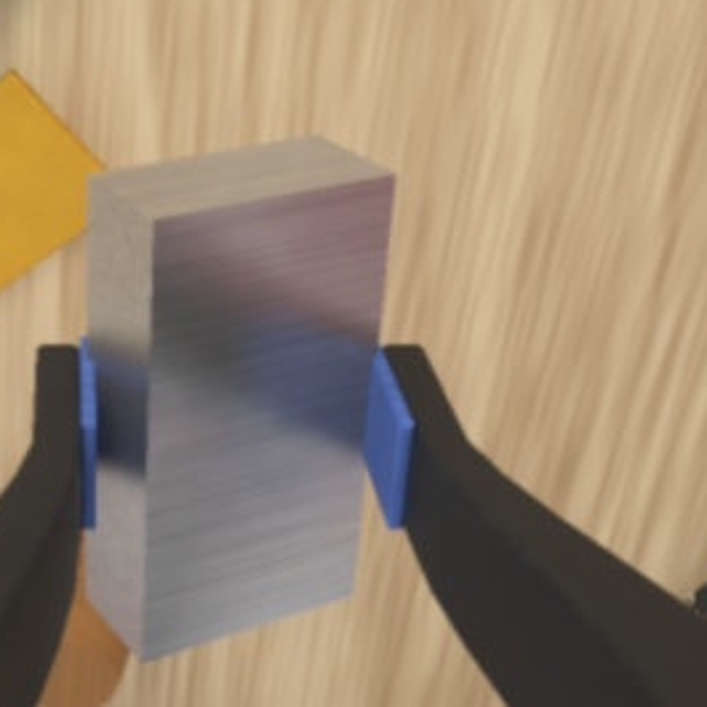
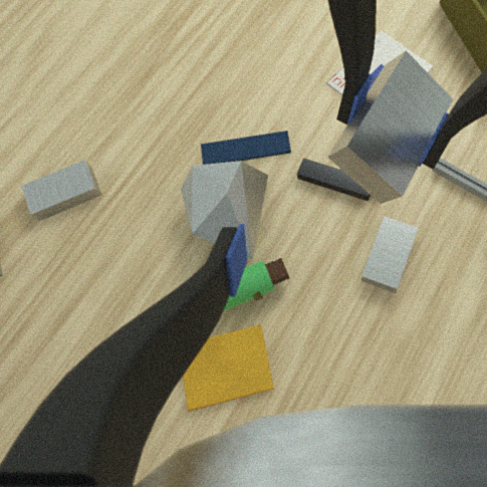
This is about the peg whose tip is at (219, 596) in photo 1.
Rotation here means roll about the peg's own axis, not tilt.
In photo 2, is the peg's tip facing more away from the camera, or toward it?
Toward
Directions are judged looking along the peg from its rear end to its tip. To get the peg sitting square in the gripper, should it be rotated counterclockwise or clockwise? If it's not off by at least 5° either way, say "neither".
Clockwise
